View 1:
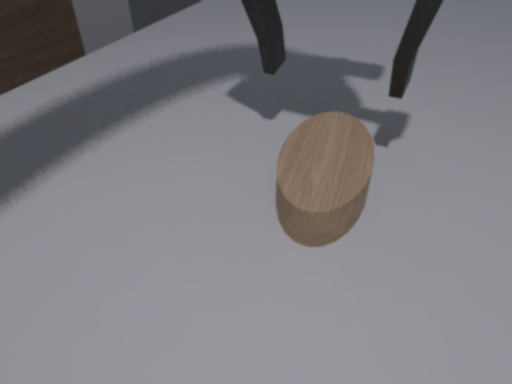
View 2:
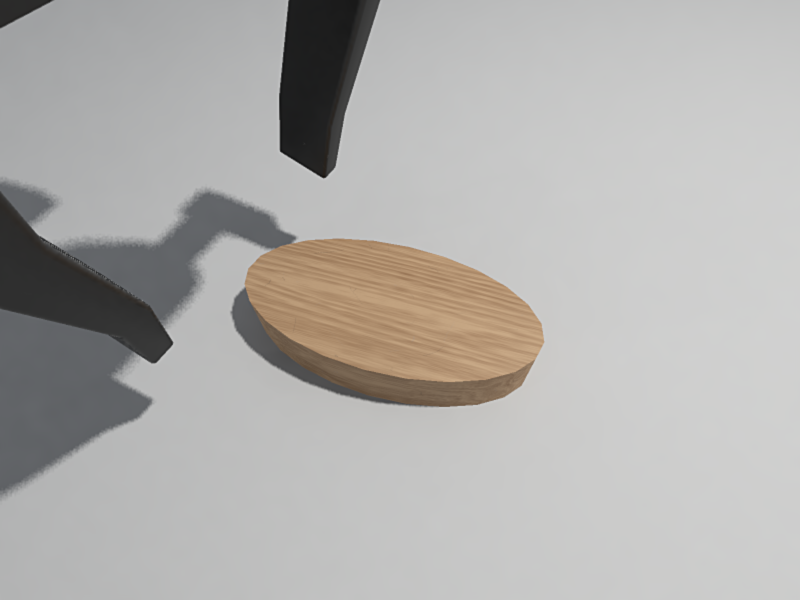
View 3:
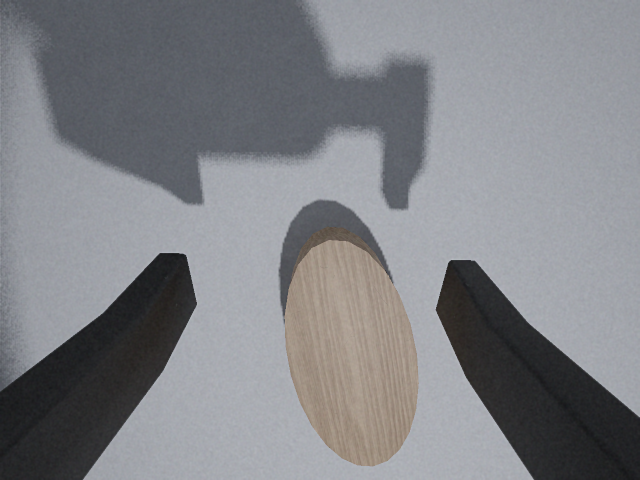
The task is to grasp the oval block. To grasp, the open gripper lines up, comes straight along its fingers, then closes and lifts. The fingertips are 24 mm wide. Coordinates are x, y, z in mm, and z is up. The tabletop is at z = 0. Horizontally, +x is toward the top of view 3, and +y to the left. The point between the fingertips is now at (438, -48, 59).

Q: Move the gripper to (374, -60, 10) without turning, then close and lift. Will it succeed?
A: Yes.
